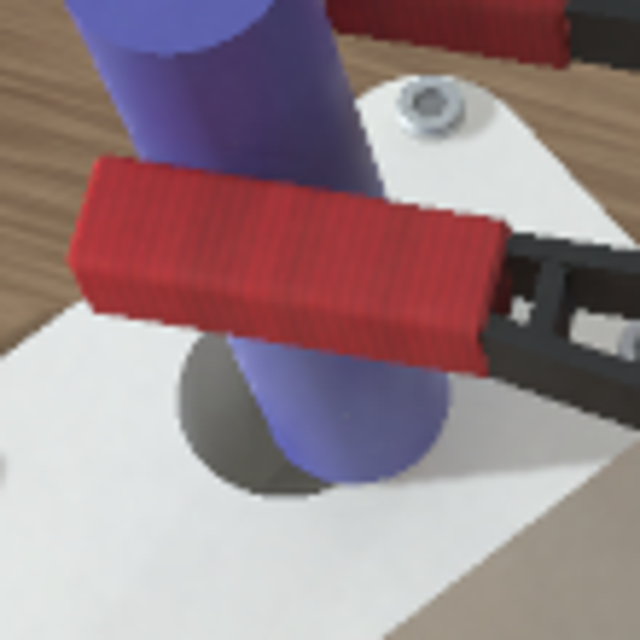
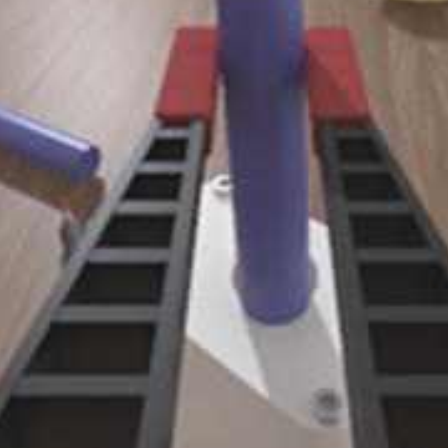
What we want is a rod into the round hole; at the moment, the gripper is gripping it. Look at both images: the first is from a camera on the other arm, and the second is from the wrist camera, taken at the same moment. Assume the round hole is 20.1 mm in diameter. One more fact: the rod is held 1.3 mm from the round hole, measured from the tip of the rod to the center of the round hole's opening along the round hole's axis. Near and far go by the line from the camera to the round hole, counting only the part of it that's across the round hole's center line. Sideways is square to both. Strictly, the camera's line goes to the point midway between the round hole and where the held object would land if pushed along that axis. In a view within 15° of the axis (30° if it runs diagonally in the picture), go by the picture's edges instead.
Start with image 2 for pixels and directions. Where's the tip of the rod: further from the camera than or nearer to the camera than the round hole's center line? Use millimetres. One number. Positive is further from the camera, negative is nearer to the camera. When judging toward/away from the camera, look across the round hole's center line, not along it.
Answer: -6
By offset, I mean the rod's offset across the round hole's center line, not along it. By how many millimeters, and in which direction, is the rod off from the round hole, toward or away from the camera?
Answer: 6 mm toward the camera
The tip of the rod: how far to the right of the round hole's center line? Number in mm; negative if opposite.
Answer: 0
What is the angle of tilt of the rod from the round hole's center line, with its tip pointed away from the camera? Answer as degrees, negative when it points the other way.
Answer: 0
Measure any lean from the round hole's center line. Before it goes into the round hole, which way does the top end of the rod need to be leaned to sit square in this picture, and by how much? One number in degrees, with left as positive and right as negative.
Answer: -2°
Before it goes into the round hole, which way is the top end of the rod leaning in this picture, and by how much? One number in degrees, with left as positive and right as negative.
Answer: 2°
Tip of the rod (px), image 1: [358, 398]
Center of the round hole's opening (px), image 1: [291, 392]
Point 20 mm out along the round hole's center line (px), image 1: [251, 292]
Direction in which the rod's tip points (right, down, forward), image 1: [0.01, 0.31, 0.95]
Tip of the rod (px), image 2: [275, 293]
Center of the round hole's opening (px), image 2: [275, 274]
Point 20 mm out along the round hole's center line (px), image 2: [274, 204]
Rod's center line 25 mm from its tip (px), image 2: [270, 202]
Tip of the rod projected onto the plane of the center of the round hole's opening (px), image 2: [275, 298]
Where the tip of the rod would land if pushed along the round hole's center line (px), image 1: [360, 405]
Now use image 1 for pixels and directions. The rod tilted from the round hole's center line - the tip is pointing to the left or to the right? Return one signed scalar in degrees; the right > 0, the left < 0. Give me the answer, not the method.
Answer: 1
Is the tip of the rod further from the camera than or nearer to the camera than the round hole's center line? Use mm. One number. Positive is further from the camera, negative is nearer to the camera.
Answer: -3
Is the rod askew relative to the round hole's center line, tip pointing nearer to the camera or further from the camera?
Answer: Further
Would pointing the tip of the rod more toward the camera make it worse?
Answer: No
